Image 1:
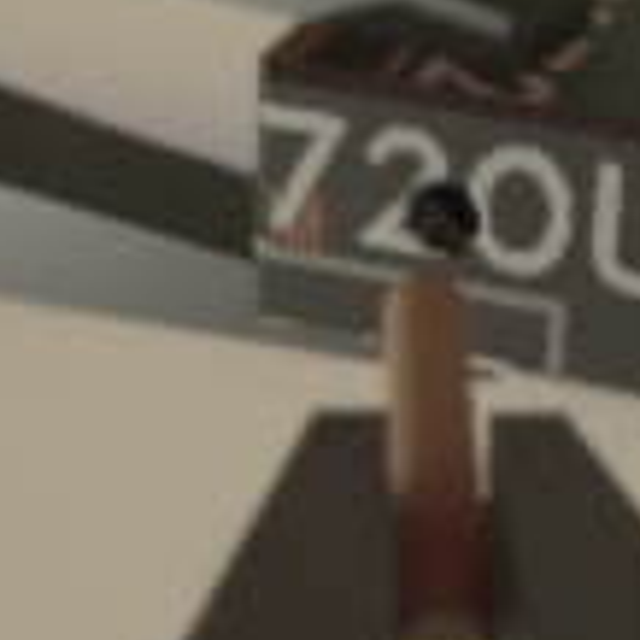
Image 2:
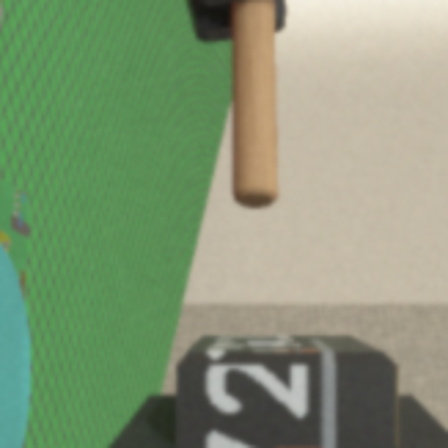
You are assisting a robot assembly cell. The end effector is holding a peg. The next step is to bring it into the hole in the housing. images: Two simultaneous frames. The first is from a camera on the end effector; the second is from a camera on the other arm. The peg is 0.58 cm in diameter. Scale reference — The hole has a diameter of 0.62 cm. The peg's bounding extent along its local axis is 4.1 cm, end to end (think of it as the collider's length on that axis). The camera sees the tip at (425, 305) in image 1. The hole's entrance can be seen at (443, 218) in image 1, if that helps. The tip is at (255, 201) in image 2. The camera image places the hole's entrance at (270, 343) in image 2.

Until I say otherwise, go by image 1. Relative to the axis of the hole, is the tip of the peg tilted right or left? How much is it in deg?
20.0° left

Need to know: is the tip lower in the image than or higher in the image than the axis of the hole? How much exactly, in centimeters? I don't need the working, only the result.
0.2 cm higher

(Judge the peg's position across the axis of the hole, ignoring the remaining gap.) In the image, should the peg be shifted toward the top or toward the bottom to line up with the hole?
Toward the bottom
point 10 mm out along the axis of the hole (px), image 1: (401, 271)
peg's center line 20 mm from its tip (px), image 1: (432, 451)
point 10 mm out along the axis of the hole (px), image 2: (270, 261)
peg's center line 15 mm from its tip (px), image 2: (254, 97)
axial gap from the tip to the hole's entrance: 1.8 cm
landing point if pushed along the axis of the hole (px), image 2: (255, 341)
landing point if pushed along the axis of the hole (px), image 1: (498, 208)

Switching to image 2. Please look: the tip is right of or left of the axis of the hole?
left

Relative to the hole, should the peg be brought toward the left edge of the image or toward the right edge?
It should be brought toward the right edge.
